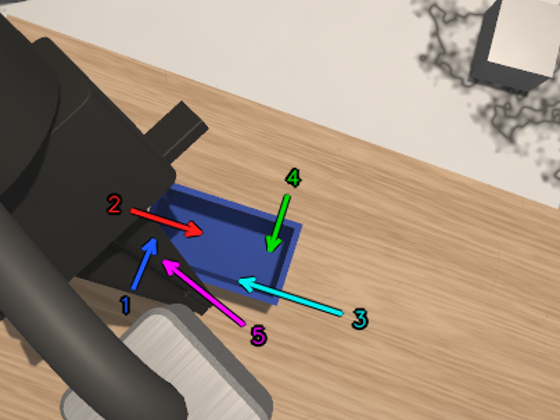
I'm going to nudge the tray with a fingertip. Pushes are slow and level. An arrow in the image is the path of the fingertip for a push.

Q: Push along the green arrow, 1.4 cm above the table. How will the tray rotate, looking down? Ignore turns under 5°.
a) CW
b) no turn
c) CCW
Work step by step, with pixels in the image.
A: The push goes from (287, 196) to (270, 249).
In the image, it goes mostly down.
The center of mass is at (221, 241).
The push's line passes right of the center of mass.
Pushing down, right of the center of mass, turns it clockwise.
Answer: a
